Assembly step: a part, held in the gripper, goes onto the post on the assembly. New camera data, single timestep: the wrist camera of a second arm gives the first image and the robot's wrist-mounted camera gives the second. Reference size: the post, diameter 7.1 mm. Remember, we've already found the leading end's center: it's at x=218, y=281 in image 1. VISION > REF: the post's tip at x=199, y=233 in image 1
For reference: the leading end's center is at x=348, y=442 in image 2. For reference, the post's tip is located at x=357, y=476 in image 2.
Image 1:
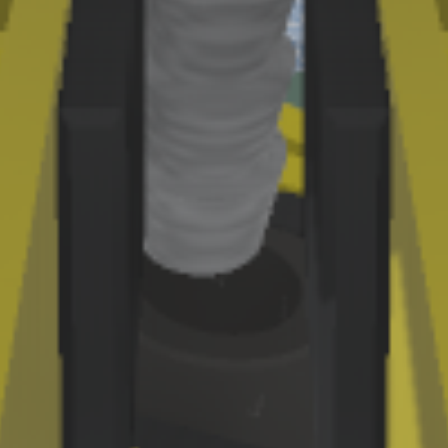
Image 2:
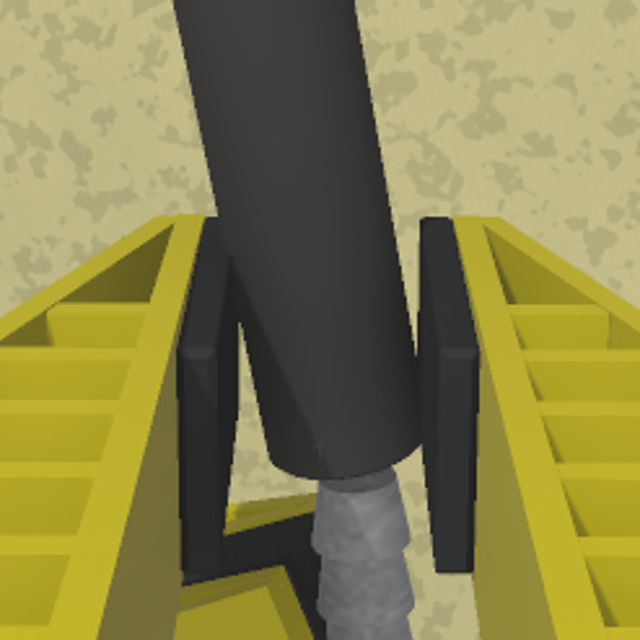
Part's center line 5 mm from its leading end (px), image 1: x=203, y=368
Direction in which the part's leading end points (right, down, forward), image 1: [0.14, -0.83, -0.55]
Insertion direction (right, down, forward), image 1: [0.06, -0.78, -0.62]
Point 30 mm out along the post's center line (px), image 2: x=328, y=62
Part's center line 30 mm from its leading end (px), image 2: x=270, y=38
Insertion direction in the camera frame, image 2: [0.06, 0.94, 0.35]
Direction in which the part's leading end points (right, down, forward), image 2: [0.17, 0.91, 0.39]
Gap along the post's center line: 2.1 mm
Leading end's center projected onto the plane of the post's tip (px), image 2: x=350, y=469
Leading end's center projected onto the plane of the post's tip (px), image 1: x=221, y=246
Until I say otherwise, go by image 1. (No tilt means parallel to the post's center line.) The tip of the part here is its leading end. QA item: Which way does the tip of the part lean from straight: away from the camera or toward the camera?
The tip leans 5° away from the camera.
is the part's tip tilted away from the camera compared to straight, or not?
yes
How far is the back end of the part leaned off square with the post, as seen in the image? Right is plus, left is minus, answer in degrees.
-4°
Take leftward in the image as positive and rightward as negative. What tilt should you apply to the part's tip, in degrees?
4°
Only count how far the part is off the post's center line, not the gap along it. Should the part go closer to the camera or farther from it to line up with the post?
Farther
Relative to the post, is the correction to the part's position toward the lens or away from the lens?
Away from the lens
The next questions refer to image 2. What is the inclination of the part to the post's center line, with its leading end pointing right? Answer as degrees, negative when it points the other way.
6
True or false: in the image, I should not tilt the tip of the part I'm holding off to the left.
False
